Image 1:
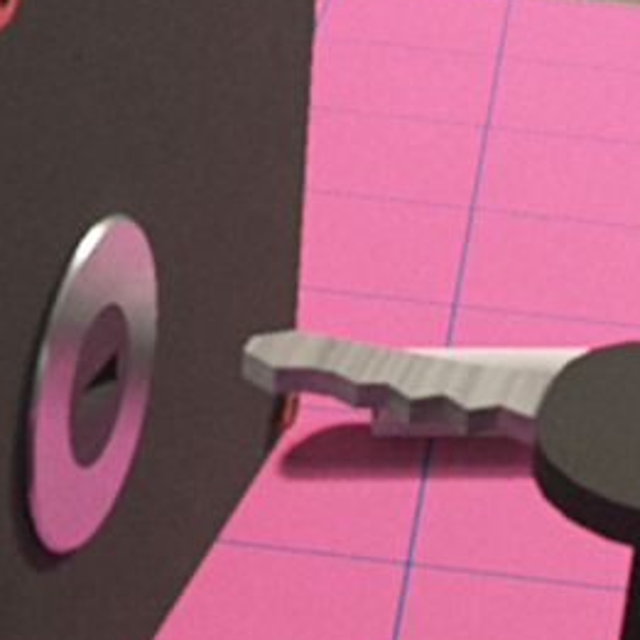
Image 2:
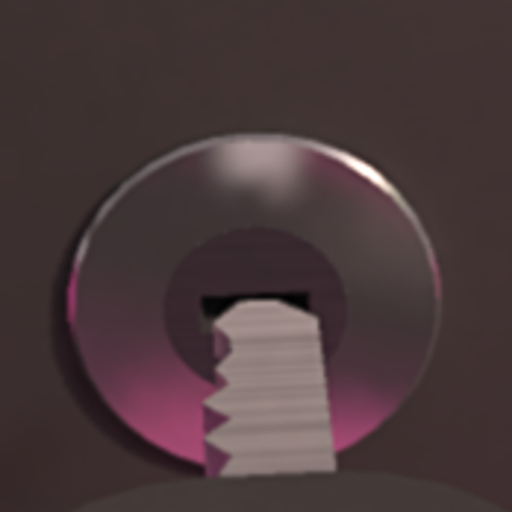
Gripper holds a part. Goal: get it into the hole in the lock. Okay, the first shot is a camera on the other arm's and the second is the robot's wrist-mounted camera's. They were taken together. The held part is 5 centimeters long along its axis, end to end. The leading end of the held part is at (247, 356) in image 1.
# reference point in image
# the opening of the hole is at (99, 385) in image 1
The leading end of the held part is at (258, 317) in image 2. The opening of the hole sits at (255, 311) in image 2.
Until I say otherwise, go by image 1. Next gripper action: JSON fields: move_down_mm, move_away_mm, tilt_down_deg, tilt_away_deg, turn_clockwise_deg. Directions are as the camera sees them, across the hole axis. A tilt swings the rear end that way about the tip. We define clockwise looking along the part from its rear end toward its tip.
{"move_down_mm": 4.5, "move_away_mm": 2.3, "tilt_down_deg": 0, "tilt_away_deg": 0, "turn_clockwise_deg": 0}

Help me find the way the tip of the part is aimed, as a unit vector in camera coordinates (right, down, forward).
[-0.96, -0.20, 0.18]

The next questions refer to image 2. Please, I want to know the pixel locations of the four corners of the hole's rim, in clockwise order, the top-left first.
(199, 295), (310, 290), (311, 327), (201, 333)

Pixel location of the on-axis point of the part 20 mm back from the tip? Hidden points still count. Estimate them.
(266, 470)

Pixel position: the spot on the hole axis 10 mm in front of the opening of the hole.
(258, 372)

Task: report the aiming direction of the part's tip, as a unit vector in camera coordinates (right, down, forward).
[-0.03, -0.38, 0.93]

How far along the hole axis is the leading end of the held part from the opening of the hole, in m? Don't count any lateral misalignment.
0.0121 m

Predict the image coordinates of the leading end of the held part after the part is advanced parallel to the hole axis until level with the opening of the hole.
(255, 248)

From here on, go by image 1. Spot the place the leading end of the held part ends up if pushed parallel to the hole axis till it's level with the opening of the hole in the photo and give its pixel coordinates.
(100, 328)
